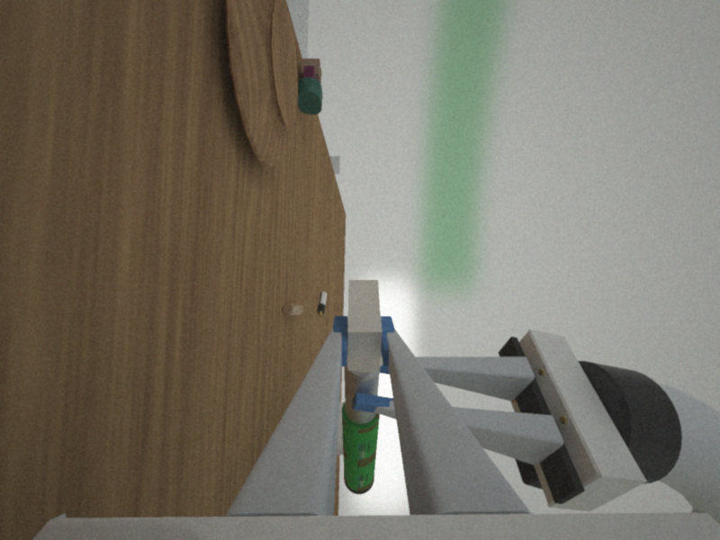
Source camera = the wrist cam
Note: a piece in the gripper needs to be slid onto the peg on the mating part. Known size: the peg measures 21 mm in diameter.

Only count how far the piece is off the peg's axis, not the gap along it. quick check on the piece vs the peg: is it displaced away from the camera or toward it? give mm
toward the camera, 7 mm

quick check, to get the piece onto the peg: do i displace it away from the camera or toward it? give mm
away from the camera, 7 mm

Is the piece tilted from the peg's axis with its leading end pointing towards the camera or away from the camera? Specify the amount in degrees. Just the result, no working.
0 deg

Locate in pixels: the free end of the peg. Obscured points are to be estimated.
(362, 363)

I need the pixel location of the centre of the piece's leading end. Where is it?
(362, 352)

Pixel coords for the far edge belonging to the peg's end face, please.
(362, 351)

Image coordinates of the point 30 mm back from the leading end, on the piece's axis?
(363, 312)

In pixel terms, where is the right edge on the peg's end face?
(376, 363)

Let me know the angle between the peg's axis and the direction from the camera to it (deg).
36 deg

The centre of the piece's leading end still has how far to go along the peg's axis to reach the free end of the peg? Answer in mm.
19 mm

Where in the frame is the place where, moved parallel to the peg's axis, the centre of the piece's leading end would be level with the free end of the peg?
(362, 374)

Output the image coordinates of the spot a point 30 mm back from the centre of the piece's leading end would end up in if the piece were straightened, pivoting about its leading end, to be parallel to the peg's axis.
(363, 312)
